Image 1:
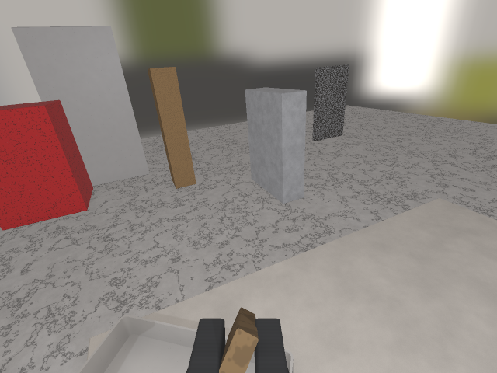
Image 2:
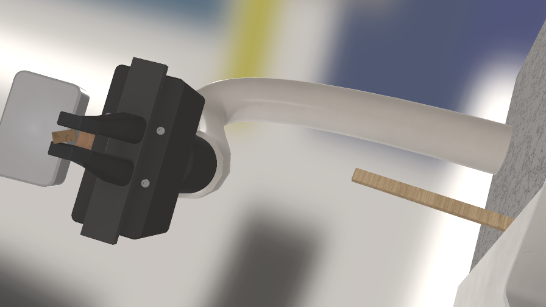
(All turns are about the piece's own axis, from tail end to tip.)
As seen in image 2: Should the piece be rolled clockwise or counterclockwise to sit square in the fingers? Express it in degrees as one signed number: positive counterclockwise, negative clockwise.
-25

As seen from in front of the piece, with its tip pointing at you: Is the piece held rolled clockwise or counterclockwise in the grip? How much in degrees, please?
counterclockwise, 25 degrees

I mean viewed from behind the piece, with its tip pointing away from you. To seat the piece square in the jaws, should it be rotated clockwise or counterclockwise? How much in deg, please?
counterclockwise, 25 degrees
